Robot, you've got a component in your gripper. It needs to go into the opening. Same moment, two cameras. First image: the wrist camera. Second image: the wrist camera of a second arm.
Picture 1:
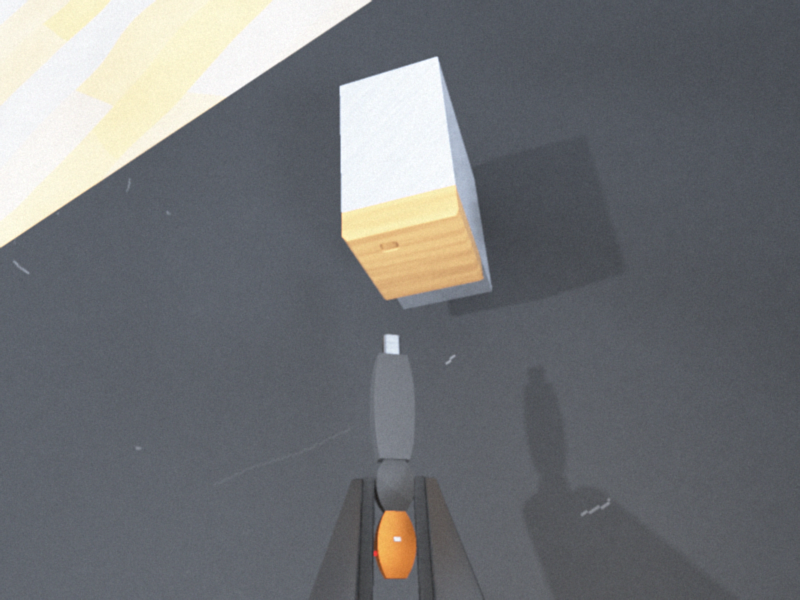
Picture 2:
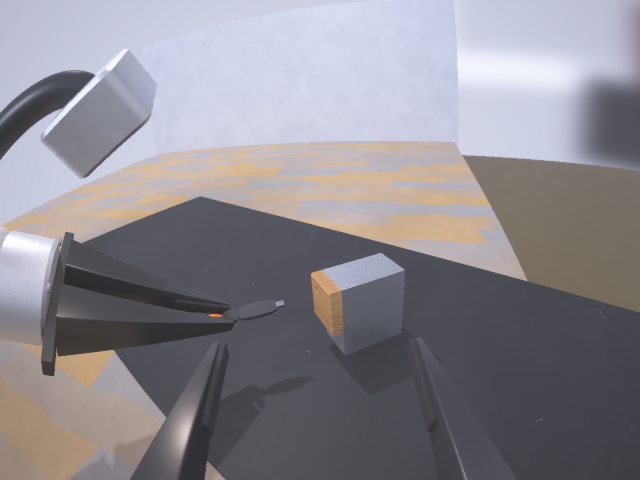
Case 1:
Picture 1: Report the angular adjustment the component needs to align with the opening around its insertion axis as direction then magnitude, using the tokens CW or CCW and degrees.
CCW 31.7
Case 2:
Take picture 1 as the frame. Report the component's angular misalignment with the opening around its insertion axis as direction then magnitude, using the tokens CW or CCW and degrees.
CW 31.7
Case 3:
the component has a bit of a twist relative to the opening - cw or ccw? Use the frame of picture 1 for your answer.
cw
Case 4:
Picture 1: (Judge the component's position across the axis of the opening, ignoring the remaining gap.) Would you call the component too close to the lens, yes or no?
No
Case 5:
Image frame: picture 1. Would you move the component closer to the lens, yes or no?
Yes
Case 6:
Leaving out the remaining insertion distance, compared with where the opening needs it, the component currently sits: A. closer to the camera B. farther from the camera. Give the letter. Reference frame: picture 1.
B
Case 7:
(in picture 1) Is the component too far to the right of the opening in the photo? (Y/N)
N
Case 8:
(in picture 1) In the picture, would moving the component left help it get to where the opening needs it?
No
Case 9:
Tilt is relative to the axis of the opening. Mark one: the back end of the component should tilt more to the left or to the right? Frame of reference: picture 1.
right
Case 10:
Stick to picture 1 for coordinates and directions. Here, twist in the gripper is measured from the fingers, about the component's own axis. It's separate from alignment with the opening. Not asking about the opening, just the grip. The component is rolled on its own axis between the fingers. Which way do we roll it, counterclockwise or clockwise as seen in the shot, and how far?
Counterclockwise, 14.2°
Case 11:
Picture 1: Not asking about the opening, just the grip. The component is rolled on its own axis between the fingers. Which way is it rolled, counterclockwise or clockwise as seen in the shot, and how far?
Clockwise, 14.2°
